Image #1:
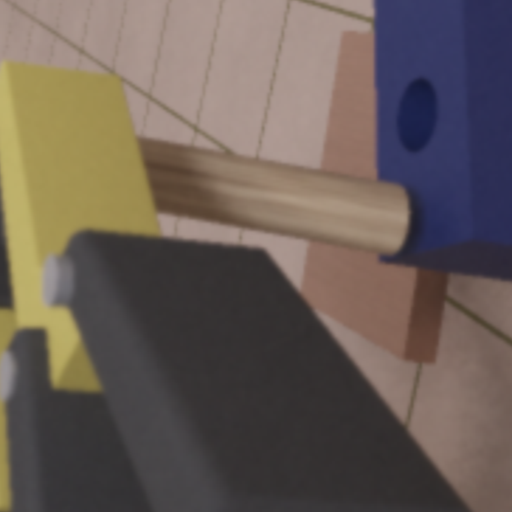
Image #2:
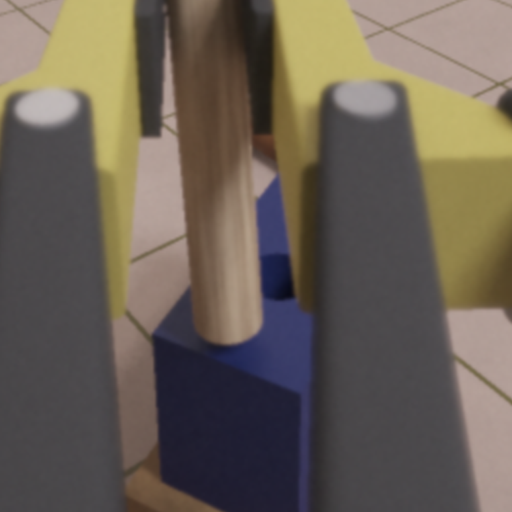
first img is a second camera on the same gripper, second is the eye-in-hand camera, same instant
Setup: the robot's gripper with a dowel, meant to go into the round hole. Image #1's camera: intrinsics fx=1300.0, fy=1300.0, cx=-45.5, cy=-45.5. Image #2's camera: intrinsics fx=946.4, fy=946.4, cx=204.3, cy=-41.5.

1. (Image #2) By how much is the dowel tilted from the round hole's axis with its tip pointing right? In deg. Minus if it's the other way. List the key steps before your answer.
Tip at (227, 320)
30 mm back along its center line: (212, 117)
If it were straight, that would be at (224, 127)
The difference has a component of 12.4 px left
At about 8.22 px/mm, that's 12.4 / 8.22 = 1.5 mm
Its rear end leans asin(1.5 / 30) = 3° that way, so its tip points right
Answer: 3

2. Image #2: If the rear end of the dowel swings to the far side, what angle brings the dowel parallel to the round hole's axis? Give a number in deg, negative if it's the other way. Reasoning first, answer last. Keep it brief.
If it were straight, the dowel would be seen about 46° from end-on
It's seen about 51° from end-on
Its rear end leans 51 - 46 = 5° to the far side, so its tip points to the near side
Answer: -5

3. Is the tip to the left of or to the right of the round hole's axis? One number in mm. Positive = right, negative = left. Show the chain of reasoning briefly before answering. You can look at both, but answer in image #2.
Tip at (227, 320), round hole at (278, 276)
Gap along the axis ≈ 3.4 mm
Pushed straight in, it lands at (228, 339)
Its miss has a component of 50.4 px left
Scale that way ≈ 7.16 px/mm
Offset = 50.4 / 7.16 = 7.0 mm
Answer: -7.0

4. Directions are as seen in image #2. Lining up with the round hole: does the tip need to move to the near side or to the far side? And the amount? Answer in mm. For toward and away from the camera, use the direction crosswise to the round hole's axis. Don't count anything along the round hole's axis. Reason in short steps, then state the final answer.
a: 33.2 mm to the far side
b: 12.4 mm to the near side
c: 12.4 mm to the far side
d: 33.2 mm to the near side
Image #2: tip at (227, 320), round hole at (278, 276)
Image #1: tip at (392, 219), round hole at (416, 115)
Let g be the gap along the axis, d the offset away from image #2's camera, and s the offset to the right in image #2
s ≈ -7.0 mm
In image #2 it looks -5.7 mm out along the axis: 0.75 g + 0.66 d + 0.02 s = -5.7
In image #1 it looks 13.7 mm across the axis (down is positive): -0.71 d - 0.7 s = 13.7
Solving: g = 3.5 mm, d = -12.4 mm
Answer: c

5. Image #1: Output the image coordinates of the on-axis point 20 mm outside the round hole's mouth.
(275, 91)

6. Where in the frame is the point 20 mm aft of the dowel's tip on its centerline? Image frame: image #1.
(241, 191)

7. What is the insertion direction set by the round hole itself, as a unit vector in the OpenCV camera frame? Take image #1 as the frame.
[0.97, 0.17, 0.16]

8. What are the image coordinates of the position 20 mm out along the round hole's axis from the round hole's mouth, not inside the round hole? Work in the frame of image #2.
(279, 161)

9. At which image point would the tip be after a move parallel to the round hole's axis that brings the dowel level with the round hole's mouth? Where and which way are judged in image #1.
(416, 223)

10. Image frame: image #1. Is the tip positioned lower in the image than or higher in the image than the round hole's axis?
lower
